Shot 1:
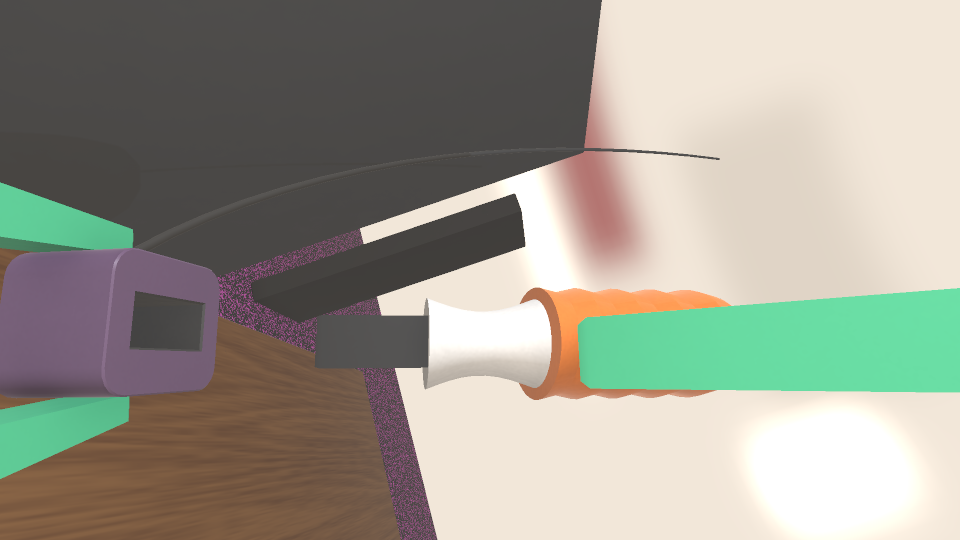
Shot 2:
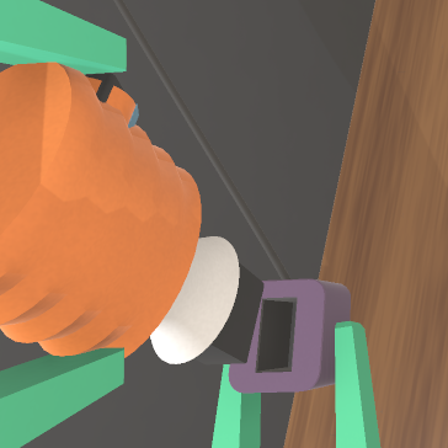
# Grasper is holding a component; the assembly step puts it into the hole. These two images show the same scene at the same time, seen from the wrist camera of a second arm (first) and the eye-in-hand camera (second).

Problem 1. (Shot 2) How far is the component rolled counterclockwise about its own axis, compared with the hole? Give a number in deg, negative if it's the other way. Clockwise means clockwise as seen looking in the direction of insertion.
0
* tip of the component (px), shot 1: (322, 343)

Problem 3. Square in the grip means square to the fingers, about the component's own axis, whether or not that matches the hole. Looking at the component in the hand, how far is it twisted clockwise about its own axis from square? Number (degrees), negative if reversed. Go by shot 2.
0
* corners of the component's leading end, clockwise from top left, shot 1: (317, 316), (329, 323), (327, 366), (314, 367)

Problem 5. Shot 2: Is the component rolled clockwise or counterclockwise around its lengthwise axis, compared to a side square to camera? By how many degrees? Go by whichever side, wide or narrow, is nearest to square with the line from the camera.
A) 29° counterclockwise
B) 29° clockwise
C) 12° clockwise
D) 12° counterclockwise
A
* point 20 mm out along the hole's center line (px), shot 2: (239, 335)
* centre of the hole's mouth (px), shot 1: (171, 323)
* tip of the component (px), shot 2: (237, 323)
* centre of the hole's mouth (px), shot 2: (276, 334)

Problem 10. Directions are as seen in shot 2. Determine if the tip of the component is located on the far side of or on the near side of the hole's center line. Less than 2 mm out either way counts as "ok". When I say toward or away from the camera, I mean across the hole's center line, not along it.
near side

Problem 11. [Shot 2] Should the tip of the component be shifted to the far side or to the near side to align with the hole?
far side
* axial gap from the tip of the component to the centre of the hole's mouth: 2.97 cm
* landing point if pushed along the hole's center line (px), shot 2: (292, 324)

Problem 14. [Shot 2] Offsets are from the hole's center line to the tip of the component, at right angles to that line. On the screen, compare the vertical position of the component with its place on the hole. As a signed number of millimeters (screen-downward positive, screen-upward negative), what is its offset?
-2.6 mm
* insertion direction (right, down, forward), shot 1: [-0.99, 0.04, 0.12]
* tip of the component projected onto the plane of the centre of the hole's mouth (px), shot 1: (178, 346)
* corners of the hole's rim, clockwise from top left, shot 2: (263, 299), (296, 298), (290, 370), (256, 371)
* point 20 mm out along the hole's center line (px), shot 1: (269, 321)
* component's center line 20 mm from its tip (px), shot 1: (428, 343)
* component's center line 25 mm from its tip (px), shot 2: (181, 287)
